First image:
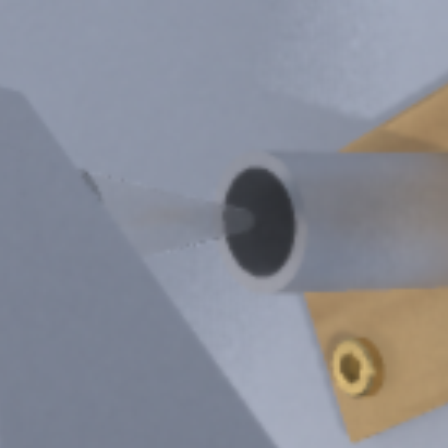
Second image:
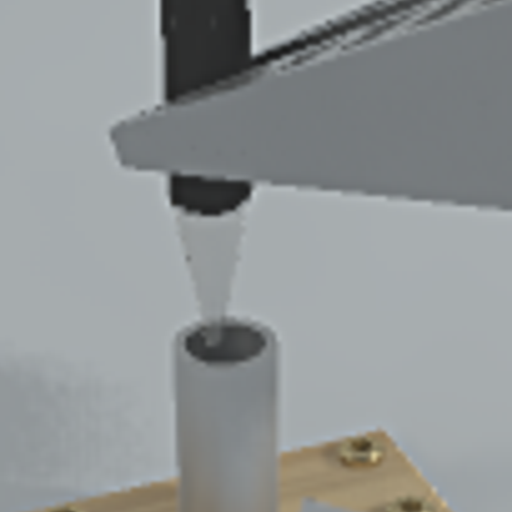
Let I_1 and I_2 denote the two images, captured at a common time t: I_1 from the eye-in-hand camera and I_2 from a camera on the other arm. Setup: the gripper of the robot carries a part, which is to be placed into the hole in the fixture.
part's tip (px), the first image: (247, 220)
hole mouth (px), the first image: (258, 221)
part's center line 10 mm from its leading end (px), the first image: (150, 221)
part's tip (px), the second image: (214, 342)
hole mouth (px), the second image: (224, 343)
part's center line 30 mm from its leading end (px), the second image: (207, 90)
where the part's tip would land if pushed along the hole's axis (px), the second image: (214, 343)
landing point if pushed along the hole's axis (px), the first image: (248, 220)
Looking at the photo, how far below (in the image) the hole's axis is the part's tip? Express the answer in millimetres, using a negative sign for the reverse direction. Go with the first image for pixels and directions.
-0.1
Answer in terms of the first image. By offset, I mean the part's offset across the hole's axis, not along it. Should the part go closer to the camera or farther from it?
Closer
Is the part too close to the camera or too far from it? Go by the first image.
Too far
